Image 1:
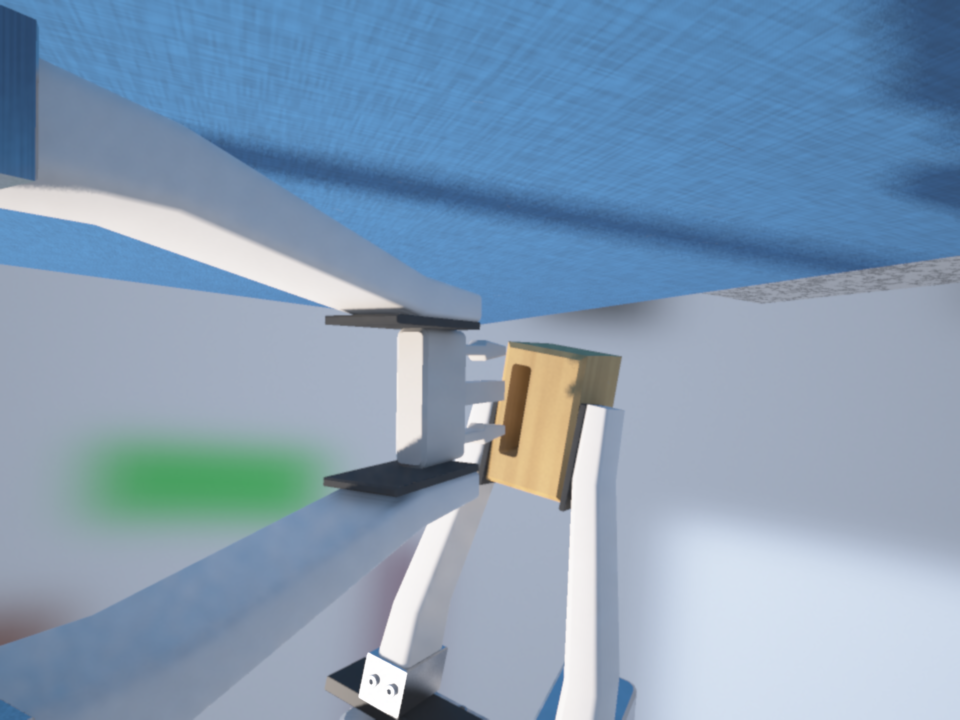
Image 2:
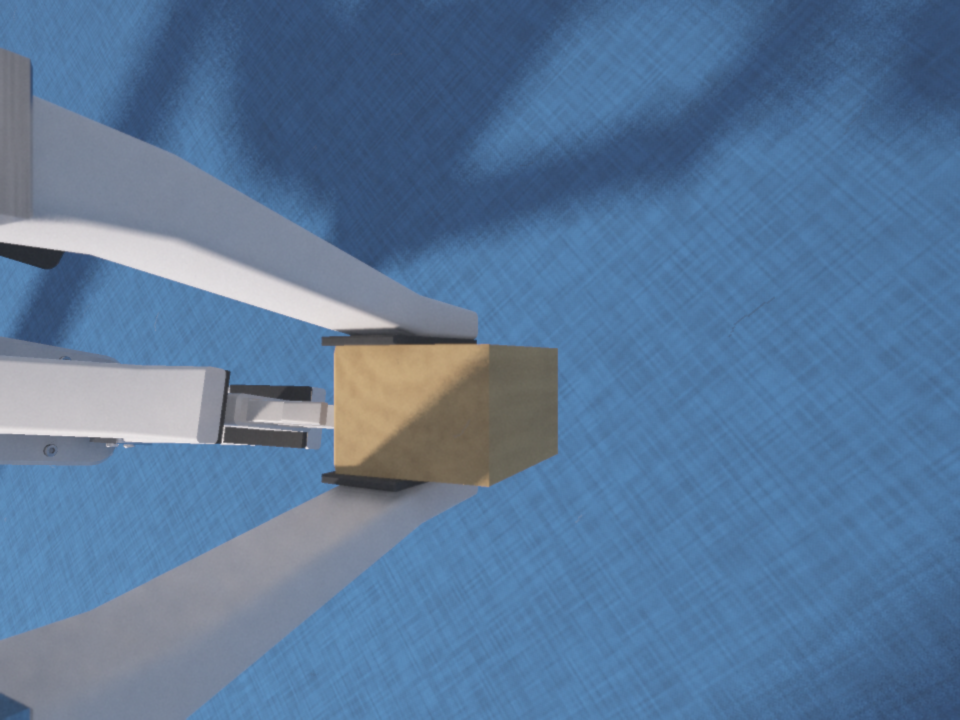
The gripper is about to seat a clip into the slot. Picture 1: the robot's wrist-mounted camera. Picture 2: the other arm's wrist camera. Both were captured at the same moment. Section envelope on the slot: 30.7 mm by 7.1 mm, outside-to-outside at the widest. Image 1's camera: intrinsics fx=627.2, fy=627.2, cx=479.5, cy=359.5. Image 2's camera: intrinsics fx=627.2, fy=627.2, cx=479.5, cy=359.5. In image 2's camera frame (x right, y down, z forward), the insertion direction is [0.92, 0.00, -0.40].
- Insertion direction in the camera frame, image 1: [0.49, 0.00, 0.87]

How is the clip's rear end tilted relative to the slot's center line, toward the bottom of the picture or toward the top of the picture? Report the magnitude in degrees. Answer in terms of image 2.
0°

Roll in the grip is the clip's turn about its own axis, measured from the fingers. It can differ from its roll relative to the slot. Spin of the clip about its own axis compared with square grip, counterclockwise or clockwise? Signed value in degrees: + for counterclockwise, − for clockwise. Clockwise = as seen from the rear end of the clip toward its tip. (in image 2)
0

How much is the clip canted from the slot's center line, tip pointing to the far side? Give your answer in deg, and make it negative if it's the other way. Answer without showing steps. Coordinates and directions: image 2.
0
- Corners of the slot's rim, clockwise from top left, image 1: (512, 362), (532, 366), (516, 458), (497, 453)

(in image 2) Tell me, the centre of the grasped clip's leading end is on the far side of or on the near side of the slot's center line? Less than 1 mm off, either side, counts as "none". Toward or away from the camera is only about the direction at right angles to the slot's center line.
Far side

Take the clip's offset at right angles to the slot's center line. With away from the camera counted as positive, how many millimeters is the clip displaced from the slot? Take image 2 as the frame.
7.9 mm
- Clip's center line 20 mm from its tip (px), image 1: (462, 393)
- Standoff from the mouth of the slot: 18.5 mm
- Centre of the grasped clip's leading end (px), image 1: (496, 390)
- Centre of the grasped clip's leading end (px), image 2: (349, 417)
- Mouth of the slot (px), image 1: (514, 410)
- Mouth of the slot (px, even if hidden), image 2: (390, 428)
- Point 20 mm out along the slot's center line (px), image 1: (485, 415)
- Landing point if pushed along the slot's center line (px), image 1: (523, 387)
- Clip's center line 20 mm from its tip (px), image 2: (293, 414)
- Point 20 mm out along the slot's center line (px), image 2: (327, 425)
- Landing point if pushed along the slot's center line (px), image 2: (406, 419)

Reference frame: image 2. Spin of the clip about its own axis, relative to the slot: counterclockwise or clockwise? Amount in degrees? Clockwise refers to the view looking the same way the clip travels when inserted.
9° counterclockwise

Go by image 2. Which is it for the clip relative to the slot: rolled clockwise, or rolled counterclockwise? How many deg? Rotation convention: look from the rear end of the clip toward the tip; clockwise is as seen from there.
9° counterclockwise

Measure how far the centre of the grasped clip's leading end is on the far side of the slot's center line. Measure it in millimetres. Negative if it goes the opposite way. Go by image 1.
-4.1

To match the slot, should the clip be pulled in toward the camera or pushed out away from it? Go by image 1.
Pushed out
